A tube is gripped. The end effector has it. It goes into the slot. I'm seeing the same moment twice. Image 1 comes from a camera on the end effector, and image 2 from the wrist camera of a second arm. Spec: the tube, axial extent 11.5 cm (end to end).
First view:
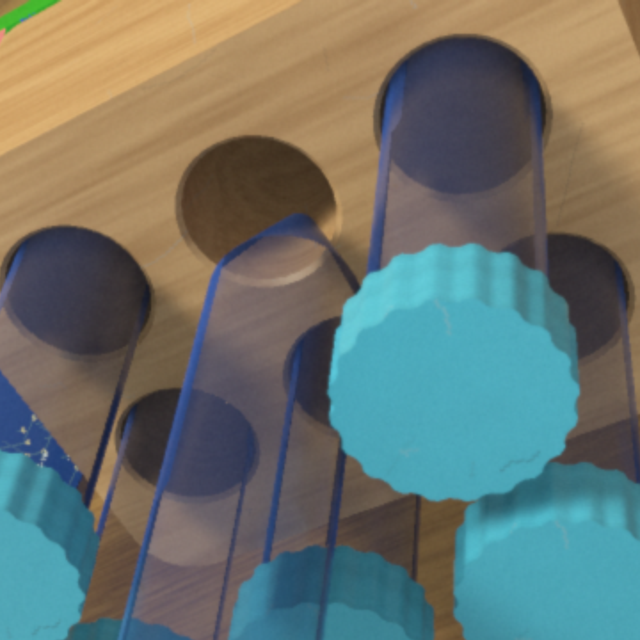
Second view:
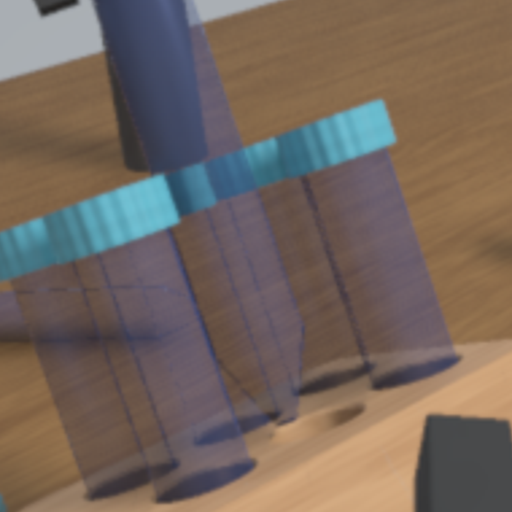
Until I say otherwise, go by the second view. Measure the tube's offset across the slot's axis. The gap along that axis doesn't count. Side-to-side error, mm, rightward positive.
-6 mm

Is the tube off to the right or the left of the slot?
It's off to the left.
